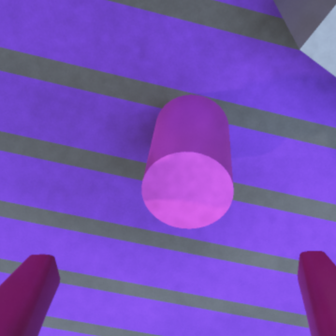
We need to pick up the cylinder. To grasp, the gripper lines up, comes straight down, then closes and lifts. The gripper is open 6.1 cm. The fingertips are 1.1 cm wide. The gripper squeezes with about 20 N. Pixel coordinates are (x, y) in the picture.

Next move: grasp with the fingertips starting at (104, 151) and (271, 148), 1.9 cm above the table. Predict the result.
It's held firmly, and lifts cleanly.
